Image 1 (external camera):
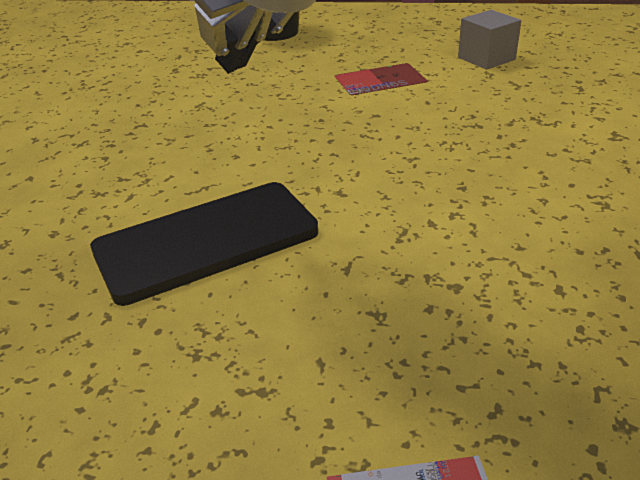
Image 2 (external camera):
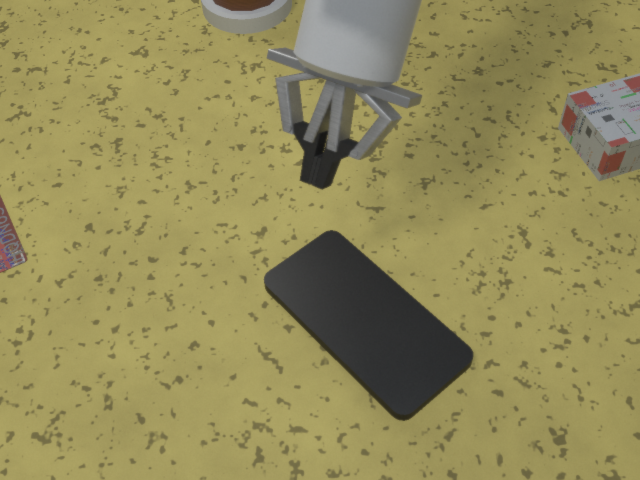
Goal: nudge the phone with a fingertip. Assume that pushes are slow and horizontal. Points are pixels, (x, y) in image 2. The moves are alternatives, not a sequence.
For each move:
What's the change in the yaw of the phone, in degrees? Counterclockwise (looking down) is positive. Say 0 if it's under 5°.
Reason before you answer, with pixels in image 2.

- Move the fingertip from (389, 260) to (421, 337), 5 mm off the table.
Center of mass: (364, 318)
Looking along the push, its line passes 33 mm left of the center of mass.
Pushing on the left turns it clockwise.
Answer: -13

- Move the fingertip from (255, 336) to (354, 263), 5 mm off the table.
Center of mass: (364, 318)
Looking along the push, its line passes 40 mm left of the center of mass.
Pushing on the left turns it clockwise.
Answer: -43
